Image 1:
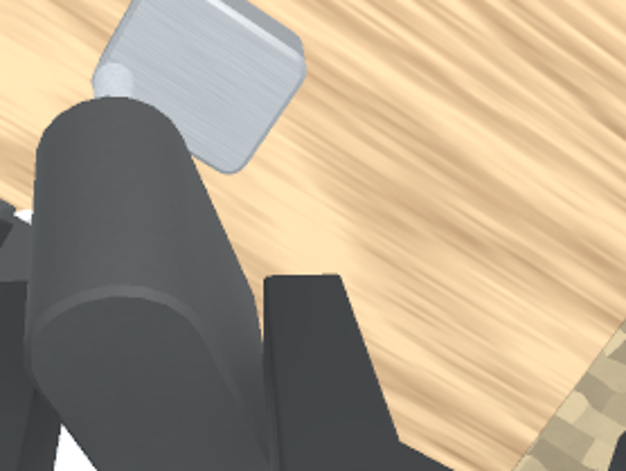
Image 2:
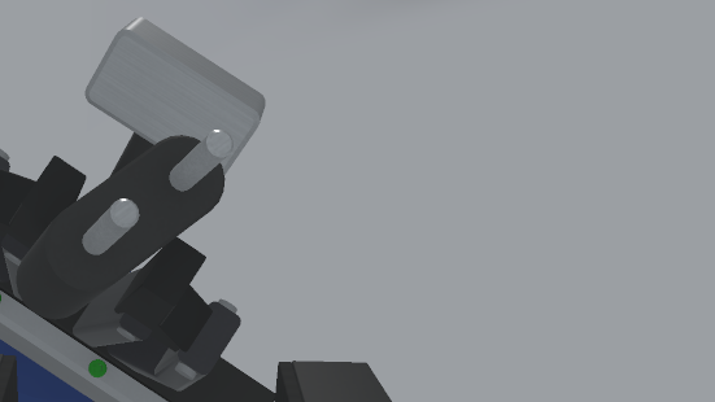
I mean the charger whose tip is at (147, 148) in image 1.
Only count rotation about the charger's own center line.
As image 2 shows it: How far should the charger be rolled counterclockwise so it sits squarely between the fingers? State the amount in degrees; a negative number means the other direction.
+19
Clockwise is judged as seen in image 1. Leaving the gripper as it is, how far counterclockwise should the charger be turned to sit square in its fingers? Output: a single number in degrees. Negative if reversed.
-19
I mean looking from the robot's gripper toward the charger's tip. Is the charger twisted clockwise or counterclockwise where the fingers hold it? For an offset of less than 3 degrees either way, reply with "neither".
counterclockwise
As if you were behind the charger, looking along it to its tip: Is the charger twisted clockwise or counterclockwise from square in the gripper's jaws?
counterclockwise
